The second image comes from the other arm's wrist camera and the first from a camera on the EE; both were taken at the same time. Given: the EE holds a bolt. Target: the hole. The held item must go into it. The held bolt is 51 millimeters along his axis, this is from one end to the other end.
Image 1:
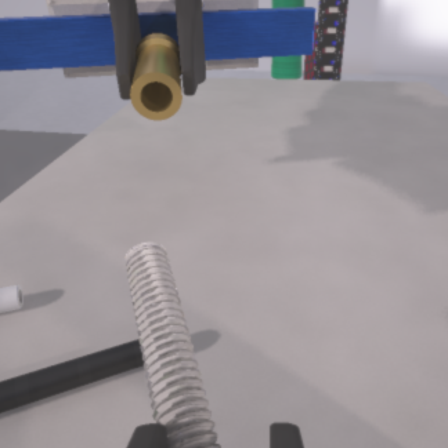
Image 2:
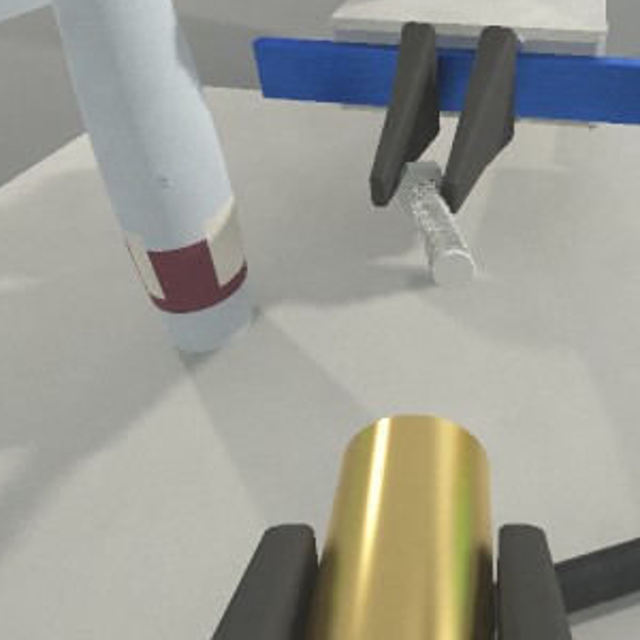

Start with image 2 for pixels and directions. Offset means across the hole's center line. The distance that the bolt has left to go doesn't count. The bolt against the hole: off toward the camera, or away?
away

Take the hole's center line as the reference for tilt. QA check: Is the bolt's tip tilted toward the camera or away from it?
The tip is tilted 10° toward the camera.

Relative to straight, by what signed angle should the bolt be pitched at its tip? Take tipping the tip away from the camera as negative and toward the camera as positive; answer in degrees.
-10°

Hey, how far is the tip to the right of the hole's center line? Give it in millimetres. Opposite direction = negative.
3.3

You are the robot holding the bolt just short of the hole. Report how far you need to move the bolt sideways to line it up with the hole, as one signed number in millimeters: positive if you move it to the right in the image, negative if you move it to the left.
-3.3 mm

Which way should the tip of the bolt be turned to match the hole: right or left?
Left

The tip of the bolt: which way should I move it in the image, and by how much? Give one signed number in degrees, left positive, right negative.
10°
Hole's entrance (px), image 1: [156, 97]
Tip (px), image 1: [145, 255]
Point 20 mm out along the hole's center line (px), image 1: [154, 125]
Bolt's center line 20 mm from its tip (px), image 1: [167, 349]
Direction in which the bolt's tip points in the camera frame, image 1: [-0.35, -0.61, 0.71]
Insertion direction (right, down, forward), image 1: [-0.17, -0.51, 0.84]
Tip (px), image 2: [454, 271]
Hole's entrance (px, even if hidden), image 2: [415, 470]
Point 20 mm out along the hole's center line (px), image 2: [428, 330]
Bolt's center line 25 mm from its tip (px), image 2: [435, 221]
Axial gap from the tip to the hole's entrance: 51.1 mm
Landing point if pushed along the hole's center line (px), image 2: [443, 561]
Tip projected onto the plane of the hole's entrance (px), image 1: [153, 139]

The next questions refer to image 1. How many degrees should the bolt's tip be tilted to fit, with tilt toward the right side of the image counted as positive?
12°

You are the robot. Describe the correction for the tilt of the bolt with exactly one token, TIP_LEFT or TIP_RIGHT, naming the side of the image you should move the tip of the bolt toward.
TIP_RIGHT
